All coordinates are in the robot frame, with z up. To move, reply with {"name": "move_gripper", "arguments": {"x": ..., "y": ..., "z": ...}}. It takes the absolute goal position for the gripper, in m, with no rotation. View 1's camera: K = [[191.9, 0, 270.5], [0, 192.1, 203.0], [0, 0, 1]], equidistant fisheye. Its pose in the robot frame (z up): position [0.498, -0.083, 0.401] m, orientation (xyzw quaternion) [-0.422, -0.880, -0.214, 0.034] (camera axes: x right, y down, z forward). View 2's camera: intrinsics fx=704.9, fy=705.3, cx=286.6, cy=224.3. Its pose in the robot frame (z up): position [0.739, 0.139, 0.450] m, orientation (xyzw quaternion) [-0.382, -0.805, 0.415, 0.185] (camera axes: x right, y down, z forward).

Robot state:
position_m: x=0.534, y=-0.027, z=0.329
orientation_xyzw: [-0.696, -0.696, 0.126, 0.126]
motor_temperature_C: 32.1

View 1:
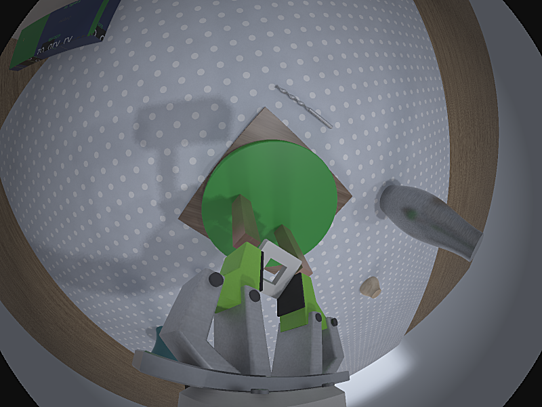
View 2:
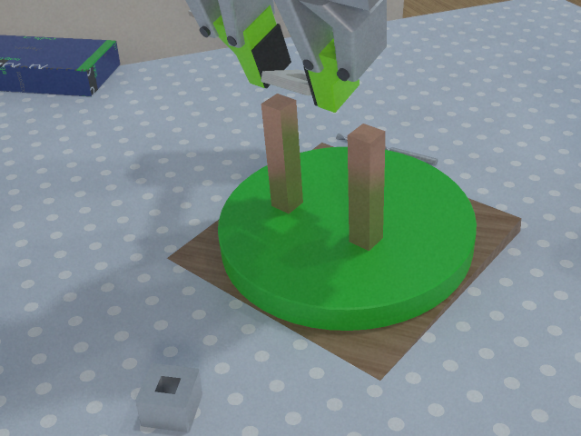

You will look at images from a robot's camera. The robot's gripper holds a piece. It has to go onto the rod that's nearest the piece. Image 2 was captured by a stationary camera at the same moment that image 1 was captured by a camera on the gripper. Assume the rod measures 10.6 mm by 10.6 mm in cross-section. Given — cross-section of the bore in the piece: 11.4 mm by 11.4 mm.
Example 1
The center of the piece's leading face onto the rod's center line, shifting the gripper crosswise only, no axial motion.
{"name": "move_gripper", "arguments": {"x": 0.534, "y": -0.041, "z": 0.329}}
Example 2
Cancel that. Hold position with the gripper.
{"name": "move_gripper", "arguments": {"x": 0.534, "y": -0.027, "z": 0.329}}
